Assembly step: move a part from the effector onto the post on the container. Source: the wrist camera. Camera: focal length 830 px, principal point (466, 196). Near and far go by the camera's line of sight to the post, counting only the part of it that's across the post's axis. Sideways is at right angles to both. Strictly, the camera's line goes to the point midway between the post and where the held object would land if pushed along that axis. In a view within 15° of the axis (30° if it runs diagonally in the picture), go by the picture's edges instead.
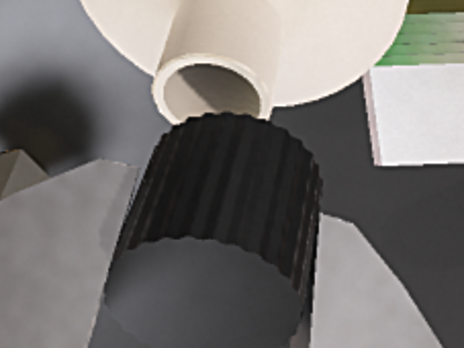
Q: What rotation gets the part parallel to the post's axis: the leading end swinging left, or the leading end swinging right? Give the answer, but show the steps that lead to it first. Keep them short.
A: Leading end at (238, 178)
10 mm back along its center line: (220, 246)
If it were straight, that would be at (224, 252)
The difference has a component of 5.5 px left
At about 10.48 px/mm, that's 5.5 / 10.48 = 0.5 mm
Its tail end leans asin(0.5 / 10) = 3° that way, so its leading end points right
So: Left
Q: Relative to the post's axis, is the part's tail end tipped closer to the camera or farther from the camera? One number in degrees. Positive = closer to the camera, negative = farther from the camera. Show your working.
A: Leading end at (238, 178)
10 mm back along its center line: (220, 246)
If it were straight, that would be at (224, 252)
The difference has a component of 4.8 px closer to the camera
At about 6.17 px/mm, that's 4.8 / 6.17 = 0.8 mm
Its tail end leans asin(0.8 / 10) = 5° that way, so its leading end points farther from the camera
So: 5
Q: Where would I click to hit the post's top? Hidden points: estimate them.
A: (212, 100)
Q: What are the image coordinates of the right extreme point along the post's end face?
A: (270, 114)
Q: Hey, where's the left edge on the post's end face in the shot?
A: (152, 86)
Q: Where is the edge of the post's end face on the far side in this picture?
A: (205, 140)
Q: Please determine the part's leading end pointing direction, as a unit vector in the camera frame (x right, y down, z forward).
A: [-0.02, -0.68, 0.73]
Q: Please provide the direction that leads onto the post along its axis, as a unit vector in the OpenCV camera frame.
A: [-0.04, -0.74, 0.67]
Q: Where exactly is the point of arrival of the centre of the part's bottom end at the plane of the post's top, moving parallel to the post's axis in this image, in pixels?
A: (253, 100)
